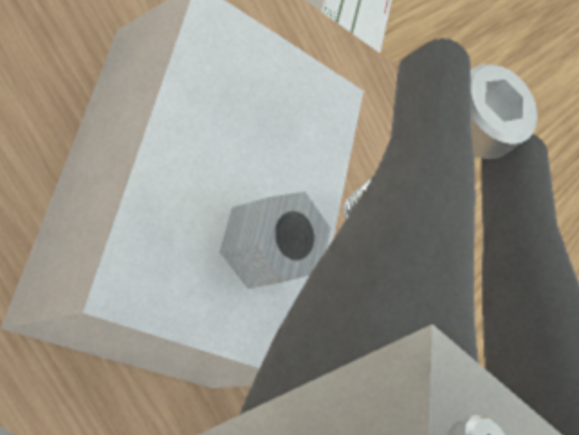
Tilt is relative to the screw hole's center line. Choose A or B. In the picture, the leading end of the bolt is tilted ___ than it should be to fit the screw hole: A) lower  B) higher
A
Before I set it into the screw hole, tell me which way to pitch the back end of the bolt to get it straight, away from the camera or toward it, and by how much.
Away from the camera by 14°
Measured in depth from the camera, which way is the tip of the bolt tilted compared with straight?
Away from the camera
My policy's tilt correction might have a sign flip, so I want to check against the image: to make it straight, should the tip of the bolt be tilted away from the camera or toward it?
The tip should be tilted toward the camera.
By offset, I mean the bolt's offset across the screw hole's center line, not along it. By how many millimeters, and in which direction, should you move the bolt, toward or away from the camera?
6.5 mm toward the camera
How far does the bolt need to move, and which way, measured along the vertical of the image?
1.0 mm toward the bottom
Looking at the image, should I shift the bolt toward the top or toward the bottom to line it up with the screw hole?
Shift it toward the bottom of the image.
